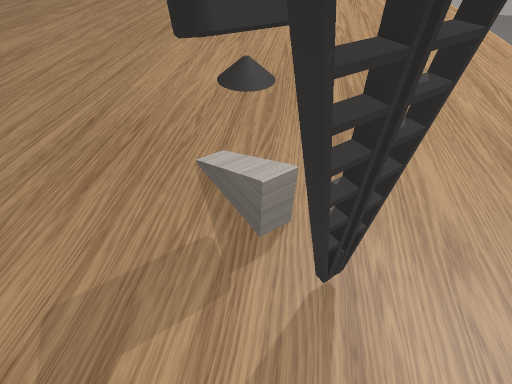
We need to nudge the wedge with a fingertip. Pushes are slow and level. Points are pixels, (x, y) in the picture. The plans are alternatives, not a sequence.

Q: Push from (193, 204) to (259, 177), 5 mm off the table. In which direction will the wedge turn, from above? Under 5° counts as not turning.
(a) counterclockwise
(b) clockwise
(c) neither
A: b

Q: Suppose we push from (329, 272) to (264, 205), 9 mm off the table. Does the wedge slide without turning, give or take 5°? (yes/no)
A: yes

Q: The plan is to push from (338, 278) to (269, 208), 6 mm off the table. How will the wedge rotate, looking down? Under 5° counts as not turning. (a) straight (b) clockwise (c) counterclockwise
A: a

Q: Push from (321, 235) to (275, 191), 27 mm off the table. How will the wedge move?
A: It slides along with almost no turn.

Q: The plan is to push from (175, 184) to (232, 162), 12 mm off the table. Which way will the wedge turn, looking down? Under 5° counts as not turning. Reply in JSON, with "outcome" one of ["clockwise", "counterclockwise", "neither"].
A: {"outcome": "clockwise"}

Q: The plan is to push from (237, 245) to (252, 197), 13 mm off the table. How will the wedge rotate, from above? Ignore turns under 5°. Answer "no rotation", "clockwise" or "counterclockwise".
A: counterclockwise

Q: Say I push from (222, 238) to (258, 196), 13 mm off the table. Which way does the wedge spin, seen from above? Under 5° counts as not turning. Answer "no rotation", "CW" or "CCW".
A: CCW

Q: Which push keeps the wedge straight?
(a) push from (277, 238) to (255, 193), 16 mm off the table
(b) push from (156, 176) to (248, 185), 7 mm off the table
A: (a)
